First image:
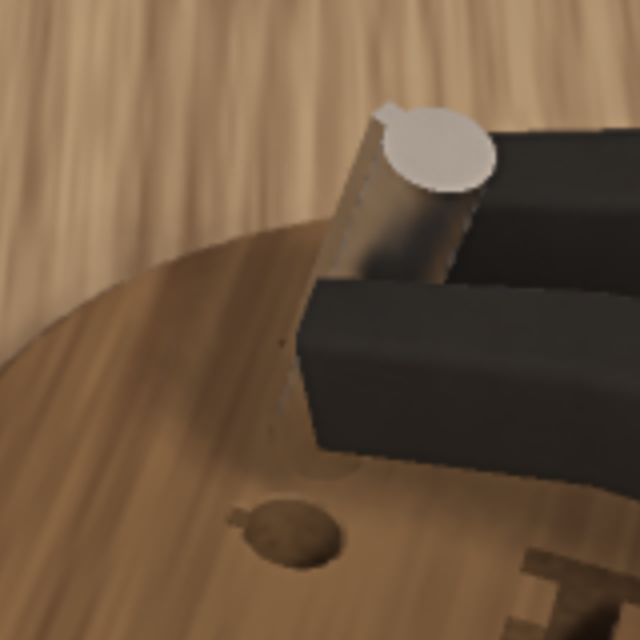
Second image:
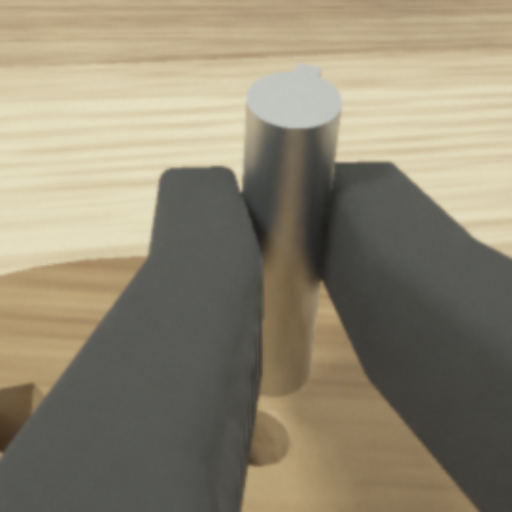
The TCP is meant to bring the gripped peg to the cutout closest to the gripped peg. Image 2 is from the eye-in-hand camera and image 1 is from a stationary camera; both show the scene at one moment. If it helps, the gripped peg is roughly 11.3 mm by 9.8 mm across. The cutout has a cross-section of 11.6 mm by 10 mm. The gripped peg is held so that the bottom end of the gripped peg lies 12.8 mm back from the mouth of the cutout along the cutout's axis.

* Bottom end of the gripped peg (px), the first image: (318, 440)
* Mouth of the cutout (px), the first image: (294, 530)
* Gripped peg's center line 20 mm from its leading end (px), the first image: (371, 312)
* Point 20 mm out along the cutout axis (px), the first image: (333, 387)
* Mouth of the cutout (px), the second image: (253, 433)
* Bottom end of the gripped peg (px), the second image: (271, 366)
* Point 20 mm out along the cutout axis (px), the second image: (281, 324)
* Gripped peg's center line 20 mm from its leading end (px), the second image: (280, 254)
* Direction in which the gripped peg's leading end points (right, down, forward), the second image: [0.03, 0.78, 0.63]
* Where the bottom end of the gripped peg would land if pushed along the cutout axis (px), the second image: (253, 433)
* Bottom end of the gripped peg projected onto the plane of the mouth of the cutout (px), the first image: (294, 530)

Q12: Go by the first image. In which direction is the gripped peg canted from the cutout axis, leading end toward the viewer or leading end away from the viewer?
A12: Away

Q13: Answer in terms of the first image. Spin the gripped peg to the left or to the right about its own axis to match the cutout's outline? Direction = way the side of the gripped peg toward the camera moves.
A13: Right

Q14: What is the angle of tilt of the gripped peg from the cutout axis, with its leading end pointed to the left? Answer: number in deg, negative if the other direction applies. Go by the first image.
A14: +5

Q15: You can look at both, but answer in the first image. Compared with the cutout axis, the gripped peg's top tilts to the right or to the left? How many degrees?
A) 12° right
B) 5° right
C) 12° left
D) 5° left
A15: B

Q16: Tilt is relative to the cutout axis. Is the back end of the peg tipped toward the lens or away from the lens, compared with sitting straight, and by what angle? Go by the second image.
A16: Toward the lens, 7°
